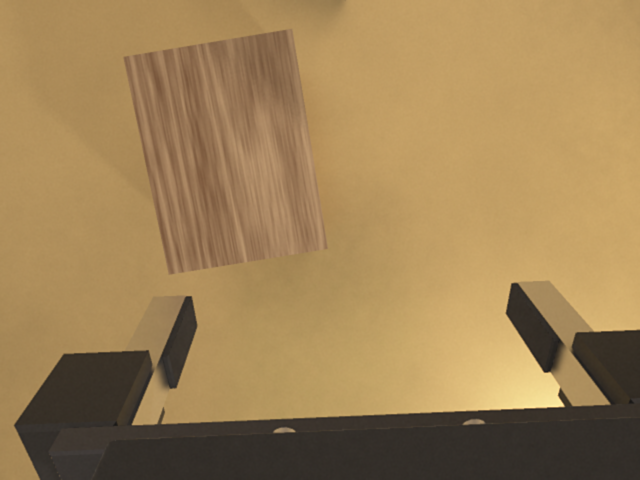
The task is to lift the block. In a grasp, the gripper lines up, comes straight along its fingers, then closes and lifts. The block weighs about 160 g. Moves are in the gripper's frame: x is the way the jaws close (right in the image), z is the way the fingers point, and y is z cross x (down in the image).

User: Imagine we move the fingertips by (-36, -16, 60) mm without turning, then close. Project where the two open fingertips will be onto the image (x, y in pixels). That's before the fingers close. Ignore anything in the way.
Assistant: (131, 192) and (364, 183)

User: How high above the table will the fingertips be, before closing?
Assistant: 40 mm

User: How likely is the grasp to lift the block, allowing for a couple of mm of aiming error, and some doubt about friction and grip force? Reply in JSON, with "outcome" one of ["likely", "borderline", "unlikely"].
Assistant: {"outcome": "likely"}

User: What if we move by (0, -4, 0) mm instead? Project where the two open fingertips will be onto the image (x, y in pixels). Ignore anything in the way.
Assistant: (193, 298) and (510, 285)

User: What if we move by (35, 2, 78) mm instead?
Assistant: (310, 207) and (515, 199)
